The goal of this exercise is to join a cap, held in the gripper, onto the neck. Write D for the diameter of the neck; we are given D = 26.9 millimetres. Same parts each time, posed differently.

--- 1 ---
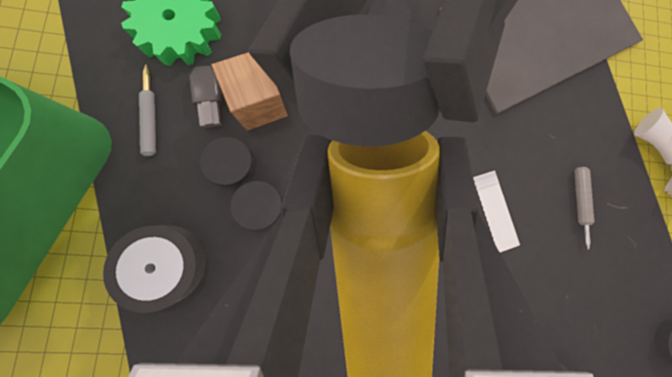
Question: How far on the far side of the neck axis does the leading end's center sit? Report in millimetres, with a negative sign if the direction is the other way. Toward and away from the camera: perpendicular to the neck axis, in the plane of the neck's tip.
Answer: -4.8
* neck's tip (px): (383, 145)
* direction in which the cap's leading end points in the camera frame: [-0.05, 0.75, 0.66]

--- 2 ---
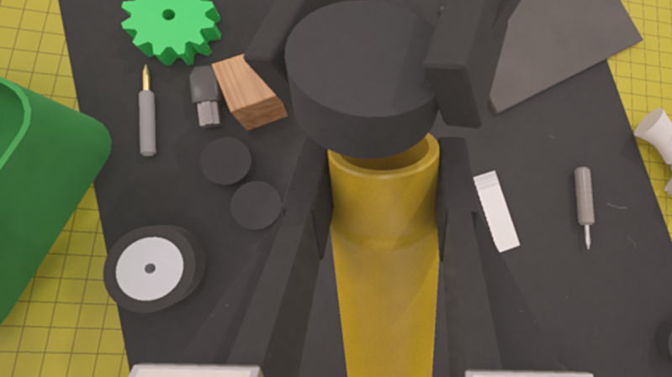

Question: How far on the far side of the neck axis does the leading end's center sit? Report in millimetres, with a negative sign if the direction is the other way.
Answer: -6.5
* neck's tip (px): (383, 145)
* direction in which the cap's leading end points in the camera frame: [-0.12, 0.55, 0.83]

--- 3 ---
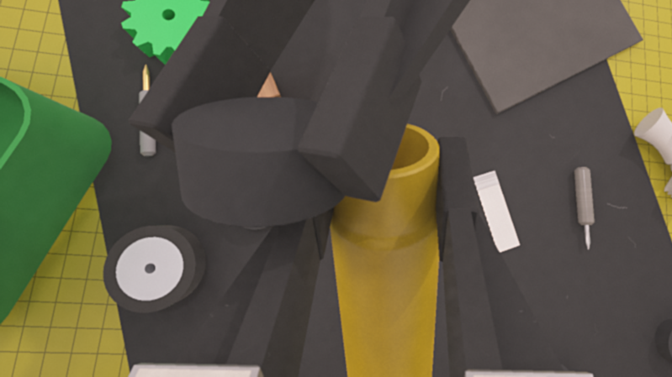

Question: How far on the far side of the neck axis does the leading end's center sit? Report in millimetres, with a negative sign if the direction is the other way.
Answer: -17.6
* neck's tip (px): (383, 145)
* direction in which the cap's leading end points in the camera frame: [-0.08, 0.92, 0.38]

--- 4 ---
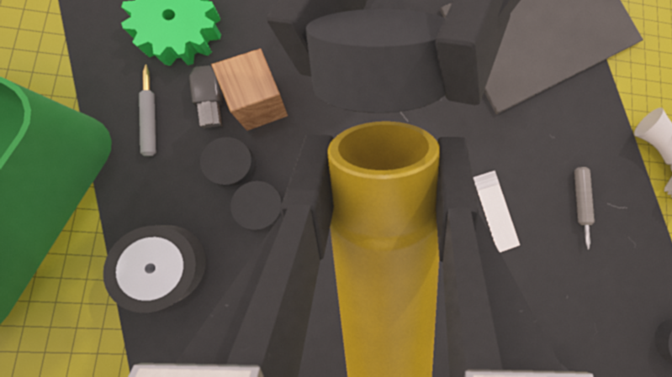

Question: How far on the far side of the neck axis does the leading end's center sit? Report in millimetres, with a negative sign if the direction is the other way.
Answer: 0.0
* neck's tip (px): (383, 145)
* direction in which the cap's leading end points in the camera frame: [0.00, 0.86, 0.51]

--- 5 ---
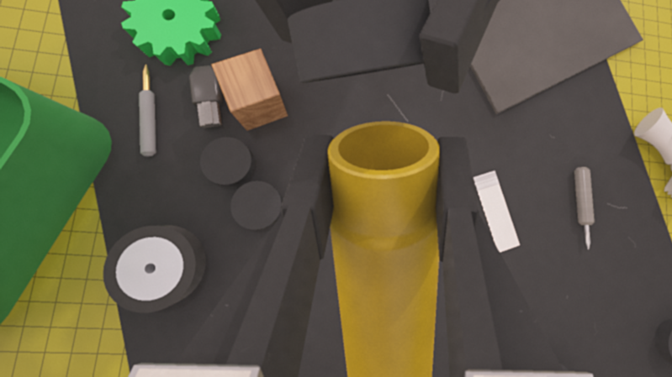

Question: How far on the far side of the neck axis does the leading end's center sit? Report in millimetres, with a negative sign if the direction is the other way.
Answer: 0.7
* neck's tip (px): (383, 145)
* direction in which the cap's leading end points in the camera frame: [0.16, 0.97, 0.18]

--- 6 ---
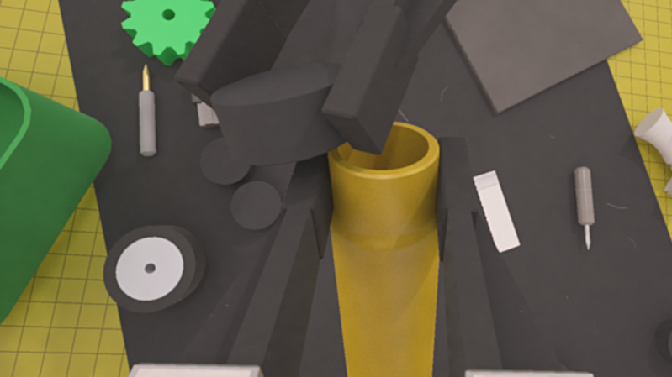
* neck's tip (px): (383, 145)
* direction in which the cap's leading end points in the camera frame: [0.14, 0.90, 0.42]
